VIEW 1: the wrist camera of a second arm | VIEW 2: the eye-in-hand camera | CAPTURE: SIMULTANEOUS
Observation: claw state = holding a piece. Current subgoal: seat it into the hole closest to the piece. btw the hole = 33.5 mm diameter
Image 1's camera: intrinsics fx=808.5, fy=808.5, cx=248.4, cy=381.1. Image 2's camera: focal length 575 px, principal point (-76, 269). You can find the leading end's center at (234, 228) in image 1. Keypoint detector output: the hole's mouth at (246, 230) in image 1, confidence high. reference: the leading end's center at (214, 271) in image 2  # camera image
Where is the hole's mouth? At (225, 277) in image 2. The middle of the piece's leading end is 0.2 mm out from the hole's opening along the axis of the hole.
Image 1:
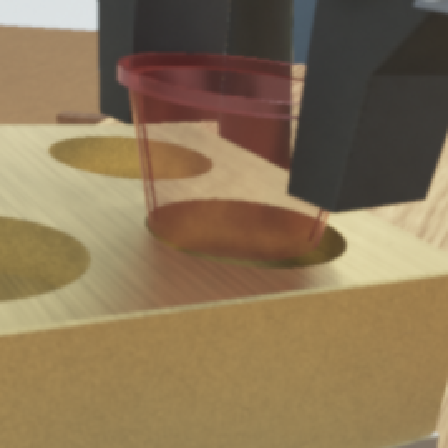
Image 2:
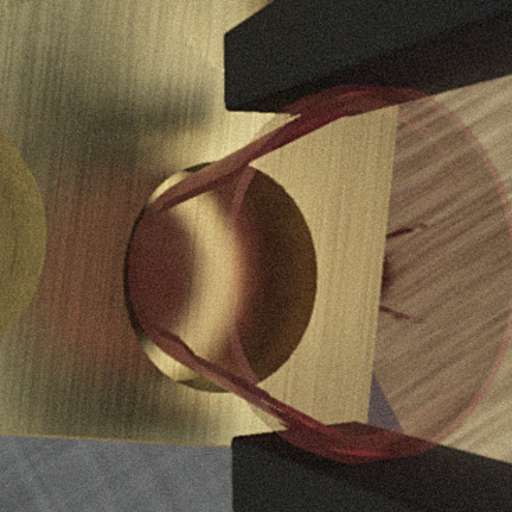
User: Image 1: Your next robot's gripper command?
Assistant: Shift the piece 2 mm right. Then push it straight in.
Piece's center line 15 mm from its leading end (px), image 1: (244, 135)
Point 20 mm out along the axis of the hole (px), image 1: (262, 104)
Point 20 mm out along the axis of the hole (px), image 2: (361, 280)
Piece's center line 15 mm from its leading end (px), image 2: (307, 272)
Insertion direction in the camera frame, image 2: [-0.25, -0.01, 0.97]
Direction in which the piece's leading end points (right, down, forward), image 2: [-0.24, 0.00, 0.97]
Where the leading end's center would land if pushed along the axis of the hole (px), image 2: (213, 271)
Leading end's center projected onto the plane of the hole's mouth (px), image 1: (234, 230)
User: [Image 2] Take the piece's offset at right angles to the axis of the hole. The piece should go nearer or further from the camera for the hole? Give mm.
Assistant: Further, 2 mm.
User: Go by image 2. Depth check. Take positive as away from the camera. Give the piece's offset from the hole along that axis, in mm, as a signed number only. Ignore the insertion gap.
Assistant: -2
